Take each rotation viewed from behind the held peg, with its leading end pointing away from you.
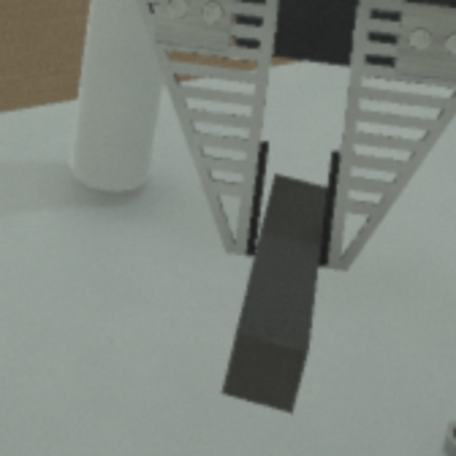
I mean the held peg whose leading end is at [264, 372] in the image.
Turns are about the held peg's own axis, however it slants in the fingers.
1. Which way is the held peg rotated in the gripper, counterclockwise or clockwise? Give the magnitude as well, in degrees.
6 degrees counterclockwise

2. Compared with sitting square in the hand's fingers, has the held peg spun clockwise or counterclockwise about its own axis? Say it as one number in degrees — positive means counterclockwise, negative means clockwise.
+6
